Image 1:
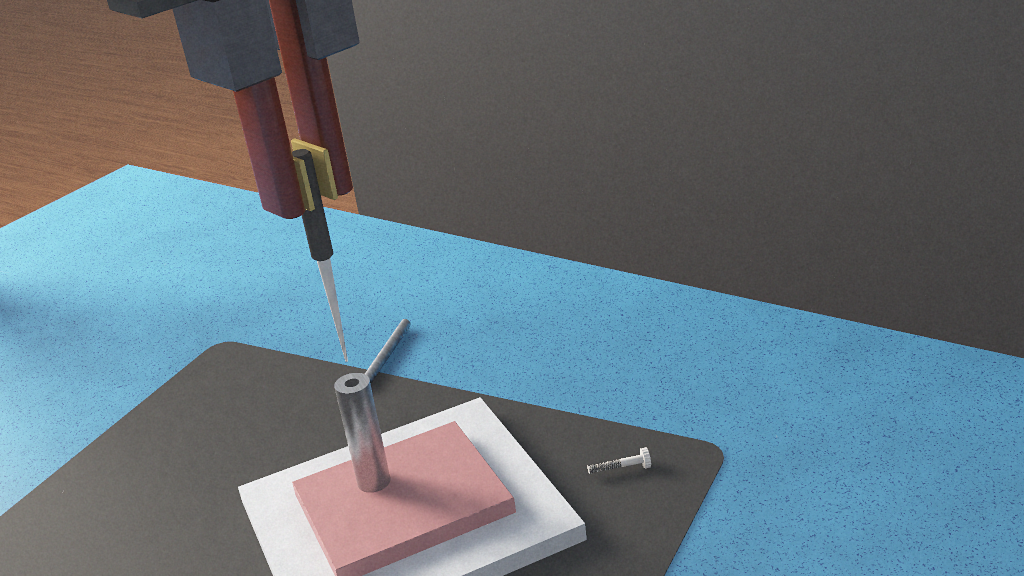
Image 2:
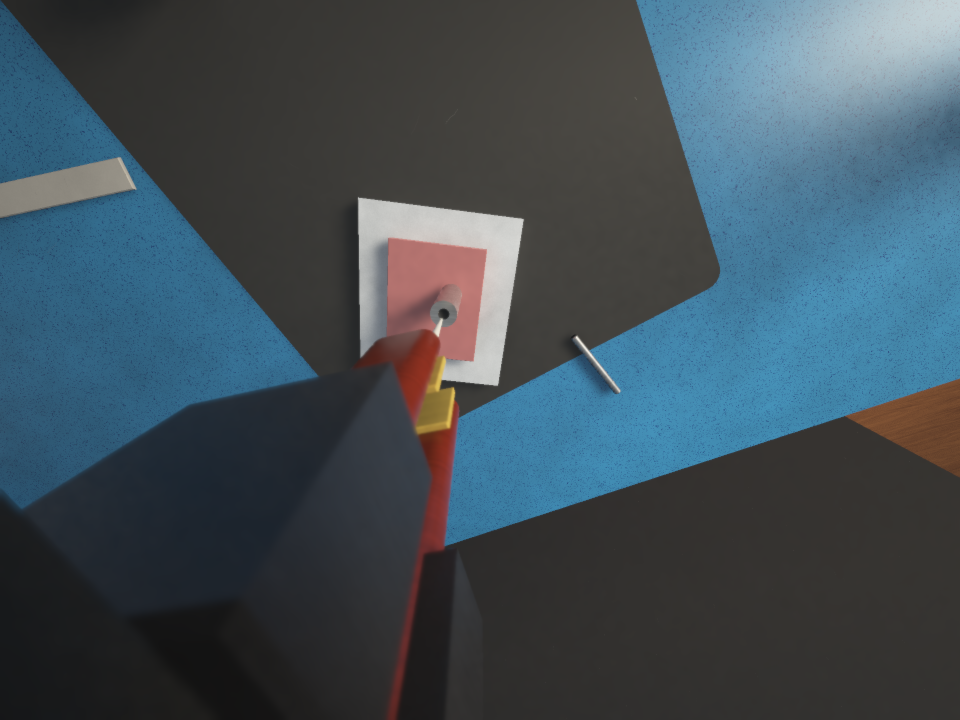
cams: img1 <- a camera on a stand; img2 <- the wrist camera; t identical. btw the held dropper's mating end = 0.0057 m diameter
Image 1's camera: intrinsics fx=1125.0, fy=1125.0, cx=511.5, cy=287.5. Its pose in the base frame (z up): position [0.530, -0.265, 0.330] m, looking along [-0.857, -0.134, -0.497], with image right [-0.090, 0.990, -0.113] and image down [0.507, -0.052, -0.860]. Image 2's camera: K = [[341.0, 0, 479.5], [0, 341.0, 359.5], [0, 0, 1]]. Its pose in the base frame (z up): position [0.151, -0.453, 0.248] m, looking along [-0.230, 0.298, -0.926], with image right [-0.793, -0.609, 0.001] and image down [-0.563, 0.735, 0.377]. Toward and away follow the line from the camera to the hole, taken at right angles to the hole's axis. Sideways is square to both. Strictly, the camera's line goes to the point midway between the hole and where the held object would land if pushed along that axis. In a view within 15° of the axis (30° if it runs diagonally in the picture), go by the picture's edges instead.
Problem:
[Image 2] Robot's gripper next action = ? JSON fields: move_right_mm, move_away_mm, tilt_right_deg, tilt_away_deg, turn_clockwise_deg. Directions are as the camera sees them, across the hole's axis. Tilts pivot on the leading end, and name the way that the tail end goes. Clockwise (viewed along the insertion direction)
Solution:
{"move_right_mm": 0.0, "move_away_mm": 0.1, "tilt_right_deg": 1, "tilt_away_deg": 0, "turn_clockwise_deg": 0}
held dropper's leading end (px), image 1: (346, 361)
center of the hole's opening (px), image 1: (351, 382)
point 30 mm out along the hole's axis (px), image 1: (338, 324)
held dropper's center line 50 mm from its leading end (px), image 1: (323, 260)
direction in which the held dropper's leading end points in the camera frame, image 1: [0.11, 0.85, 0.51]
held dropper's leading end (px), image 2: (441, 319)
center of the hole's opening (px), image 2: (443, 314)
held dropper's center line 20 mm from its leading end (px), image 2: (436, 330)
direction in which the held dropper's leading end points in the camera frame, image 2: [0.01, -0.37, 0.93]
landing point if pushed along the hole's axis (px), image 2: (443, 313)
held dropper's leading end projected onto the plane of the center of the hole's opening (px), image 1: (351, 382)

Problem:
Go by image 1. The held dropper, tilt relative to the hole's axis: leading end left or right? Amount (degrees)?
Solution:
0°
